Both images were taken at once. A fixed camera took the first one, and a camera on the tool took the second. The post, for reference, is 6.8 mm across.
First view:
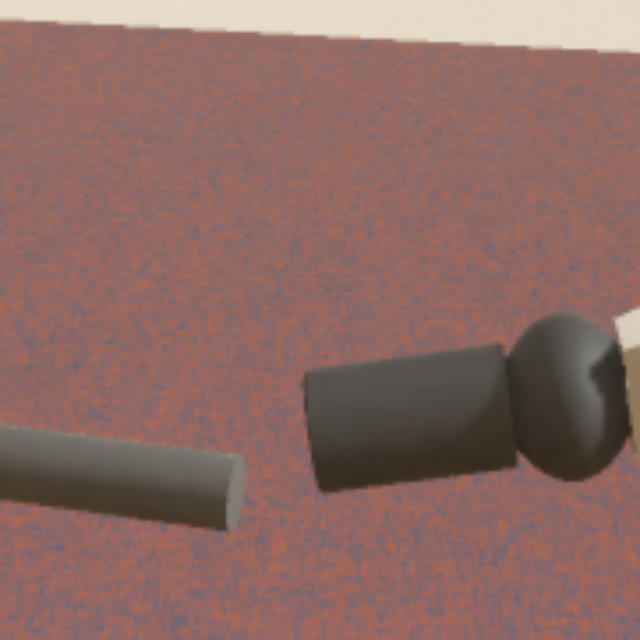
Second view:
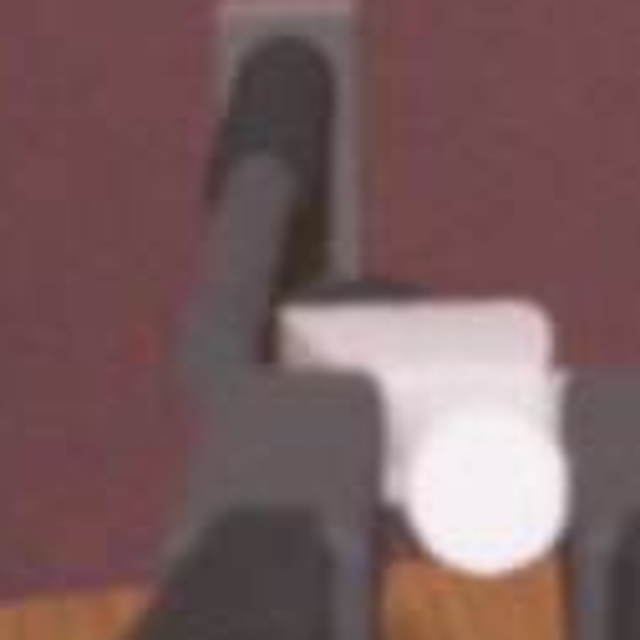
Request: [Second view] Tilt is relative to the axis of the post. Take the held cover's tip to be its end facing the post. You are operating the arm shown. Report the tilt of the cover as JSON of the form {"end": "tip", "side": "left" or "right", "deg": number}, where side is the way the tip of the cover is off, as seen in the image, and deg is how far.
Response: {"end": "tip", "side": "left", "deg": 6}
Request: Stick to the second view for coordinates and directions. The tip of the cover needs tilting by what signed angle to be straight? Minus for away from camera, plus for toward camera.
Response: +15°
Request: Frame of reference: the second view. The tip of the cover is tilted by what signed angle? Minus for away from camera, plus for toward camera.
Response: -15°
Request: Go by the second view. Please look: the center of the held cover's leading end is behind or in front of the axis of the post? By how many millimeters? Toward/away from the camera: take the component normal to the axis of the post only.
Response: In front, 5 mm
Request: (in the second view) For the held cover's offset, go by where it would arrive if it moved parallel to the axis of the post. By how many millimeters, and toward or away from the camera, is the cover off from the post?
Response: 5 mm toward the camera.
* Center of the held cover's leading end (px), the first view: (312, 432)
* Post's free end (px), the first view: (235, 493)
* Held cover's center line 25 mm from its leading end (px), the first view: (596, 393)
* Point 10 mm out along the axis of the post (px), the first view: (349, 509)
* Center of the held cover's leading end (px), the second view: (339, 344)
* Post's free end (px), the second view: (213, 365)
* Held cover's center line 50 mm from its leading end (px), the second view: (428, 431)
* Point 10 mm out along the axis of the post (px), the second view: (202, 409)
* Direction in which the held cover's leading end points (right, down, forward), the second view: [-0.16, -0.03, 0.99]
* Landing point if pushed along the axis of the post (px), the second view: (342, 327)
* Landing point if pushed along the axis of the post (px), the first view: (265, 426)
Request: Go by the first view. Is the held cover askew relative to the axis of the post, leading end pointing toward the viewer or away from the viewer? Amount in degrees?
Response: Toward, 5°
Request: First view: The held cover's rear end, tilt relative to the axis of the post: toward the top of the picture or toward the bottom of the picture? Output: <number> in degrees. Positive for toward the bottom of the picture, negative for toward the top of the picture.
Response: -15
